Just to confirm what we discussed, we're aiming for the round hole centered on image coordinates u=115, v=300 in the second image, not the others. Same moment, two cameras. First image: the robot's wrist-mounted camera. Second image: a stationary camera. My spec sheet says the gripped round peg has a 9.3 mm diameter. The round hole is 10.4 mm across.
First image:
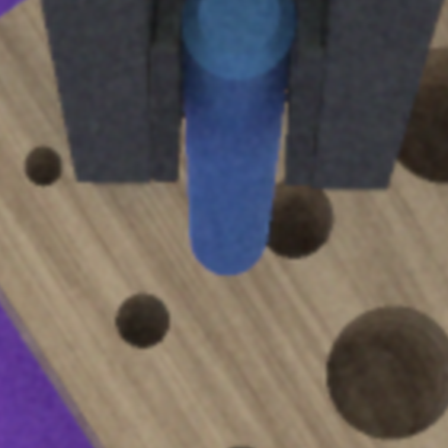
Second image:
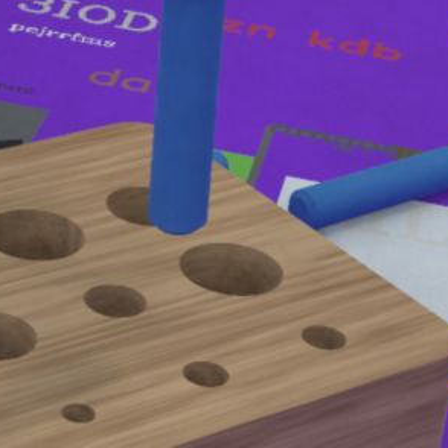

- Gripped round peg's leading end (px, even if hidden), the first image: (228, 239)
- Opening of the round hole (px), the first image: (294, 218)
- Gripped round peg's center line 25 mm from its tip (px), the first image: (231, 175)
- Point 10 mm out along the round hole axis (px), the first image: (302, 200)
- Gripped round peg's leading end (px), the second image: (176, 224)
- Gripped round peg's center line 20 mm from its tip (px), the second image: (185, 111)
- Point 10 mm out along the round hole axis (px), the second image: (121, 247)
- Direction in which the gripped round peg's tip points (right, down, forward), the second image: [-0.04, 0.90, 0.43]
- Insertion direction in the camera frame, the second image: [-0.09, 0.92, 0.39]
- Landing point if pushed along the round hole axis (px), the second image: (162, 336)
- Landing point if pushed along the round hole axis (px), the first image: (219, 273)
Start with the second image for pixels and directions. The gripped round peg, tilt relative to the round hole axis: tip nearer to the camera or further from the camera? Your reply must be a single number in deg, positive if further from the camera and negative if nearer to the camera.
3
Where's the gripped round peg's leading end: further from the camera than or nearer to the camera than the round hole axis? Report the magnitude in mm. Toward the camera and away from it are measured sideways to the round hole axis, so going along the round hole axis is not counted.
9.0 mm nearer
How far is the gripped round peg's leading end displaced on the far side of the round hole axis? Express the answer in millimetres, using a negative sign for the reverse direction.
-9.0
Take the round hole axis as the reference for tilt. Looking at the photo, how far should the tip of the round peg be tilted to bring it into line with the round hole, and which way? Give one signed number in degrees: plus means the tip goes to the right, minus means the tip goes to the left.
-2°
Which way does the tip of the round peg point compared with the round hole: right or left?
Right
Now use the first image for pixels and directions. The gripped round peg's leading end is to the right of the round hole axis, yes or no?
No
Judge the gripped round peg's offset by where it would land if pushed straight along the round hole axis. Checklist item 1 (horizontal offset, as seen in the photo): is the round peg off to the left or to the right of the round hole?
Left
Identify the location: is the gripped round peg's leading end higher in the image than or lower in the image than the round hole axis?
Lower
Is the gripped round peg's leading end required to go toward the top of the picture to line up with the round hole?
Yes
